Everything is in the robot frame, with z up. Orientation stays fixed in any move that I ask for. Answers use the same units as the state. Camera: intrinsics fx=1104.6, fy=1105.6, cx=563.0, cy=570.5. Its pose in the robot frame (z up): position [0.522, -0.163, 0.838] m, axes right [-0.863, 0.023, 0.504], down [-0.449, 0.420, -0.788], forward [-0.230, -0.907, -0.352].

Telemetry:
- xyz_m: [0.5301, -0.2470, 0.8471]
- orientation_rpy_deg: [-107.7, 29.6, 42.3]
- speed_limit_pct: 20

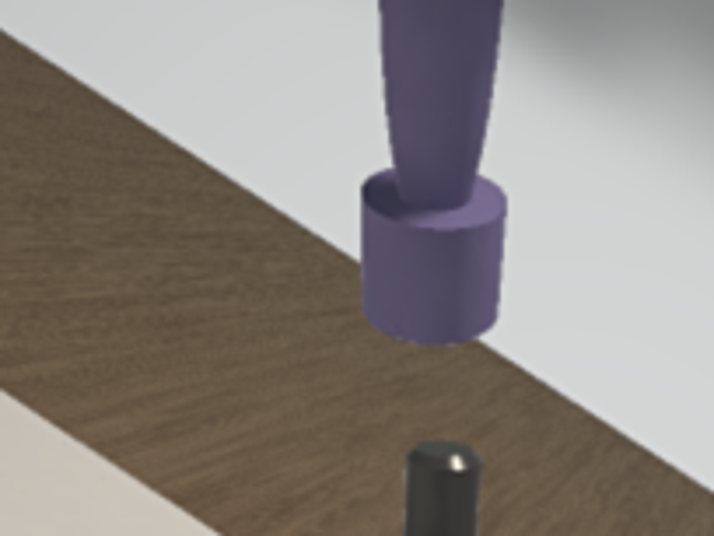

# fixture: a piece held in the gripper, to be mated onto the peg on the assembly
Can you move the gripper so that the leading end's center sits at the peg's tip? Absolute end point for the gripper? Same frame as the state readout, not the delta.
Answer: [0.5232, -0.2438, 0.8372]
